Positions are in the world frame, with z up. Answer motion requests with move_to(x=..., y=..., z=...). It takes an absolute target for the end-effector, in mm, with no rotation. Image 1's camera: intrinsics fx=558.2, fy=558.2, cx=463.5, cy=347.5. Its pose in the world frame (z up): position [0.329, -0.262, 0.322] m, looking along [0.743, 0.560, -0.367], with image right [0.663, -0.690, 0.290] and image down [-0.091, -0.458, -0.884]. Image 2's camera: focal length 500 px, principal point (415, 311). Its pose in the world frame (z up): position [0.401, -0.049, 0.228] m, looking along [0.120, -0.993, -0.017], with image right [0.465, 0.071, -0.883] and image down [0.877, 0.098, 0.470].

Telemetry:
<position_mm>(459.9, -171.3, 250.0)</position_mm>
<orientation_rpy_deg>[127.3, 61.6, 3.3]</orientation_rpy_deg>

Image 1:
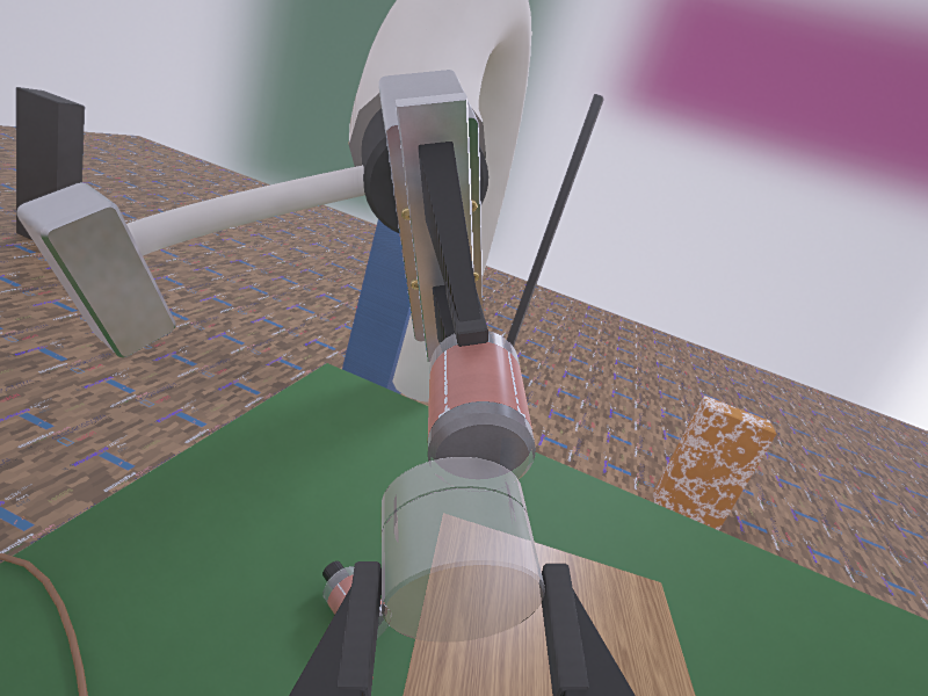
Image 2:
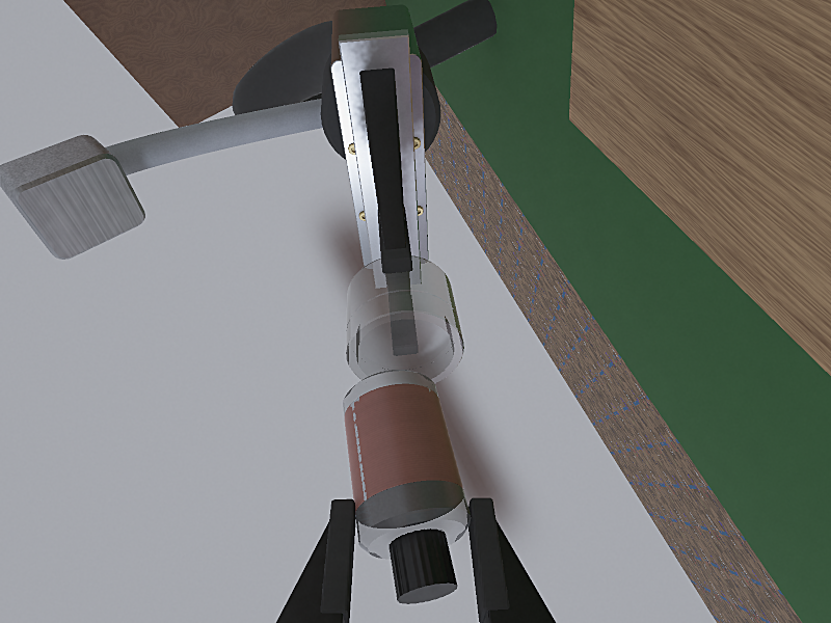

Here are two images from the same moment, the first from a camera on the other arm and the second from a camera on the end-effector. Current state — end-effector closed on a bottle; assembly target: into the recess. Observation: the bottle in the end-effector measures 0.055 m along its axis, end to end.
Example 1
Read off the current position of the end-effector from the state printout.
(459.9, -171.3, 250.0)
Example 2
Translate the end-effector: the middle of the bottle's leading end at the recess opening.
move_to(x=451.7, y=-172.2, z=240.0)
